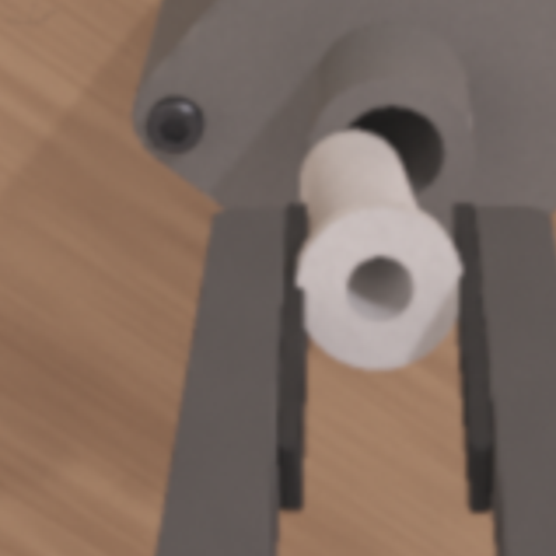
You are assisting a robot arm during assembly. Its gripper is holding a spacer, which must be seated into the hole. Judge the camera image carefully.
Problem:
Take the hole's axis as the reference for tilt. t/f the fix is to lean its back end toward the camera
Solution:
false

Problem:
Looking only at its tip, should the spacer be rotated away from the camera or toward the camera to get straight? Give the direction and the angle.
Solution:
Toward the camera, 12°

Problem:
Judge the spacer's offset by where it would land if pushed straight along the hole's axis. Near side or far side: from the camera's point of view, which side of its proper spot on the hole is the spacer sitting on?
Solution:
Far side

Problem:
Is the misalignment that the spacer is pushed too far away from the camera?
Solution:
Yes

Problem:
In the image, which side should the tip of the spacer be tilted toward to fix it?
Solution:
Right

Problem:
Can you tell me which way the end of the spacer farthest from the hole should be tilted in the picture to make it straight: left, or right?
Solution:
Left

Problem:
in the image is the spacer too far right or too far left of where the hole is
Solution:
too far left

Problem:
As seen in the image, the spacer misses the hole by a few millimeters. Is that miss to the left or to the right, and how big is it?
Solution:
To the left, 4.1 mm
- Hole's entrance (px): [392, 152]
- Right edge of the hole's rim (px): [445, 153]
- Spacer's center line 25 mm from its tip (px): [377, 277]
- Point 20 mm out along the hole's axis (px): [395, 265]
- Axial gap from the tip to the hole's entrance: 1.3 mm
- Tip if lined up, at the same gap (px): [392, 159]
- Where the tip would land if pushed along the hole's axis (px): [351, 175]
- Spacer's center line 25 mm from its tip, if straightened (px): [349, 332]
